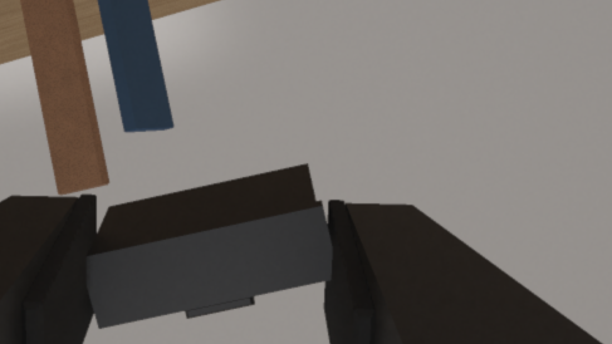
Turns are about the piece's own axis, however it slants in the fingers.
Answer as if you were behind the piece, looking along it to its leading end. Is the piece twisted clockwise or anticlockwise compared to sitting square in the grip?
anticlockwise
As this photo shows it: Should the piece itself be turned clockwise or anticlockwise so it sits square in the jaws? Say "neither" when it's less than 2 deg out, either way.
clockwise
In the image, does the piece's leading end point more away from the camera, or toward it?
away
